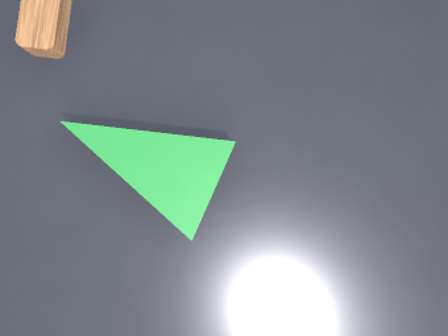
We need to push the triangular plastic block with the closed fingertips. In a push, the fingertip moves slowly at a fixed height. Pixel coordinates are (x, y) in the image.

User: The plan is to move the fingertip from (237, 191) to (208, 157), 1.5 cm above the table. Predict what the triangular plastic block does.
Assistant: It slides, and turns counterclockwise by about 15° (seen from above).
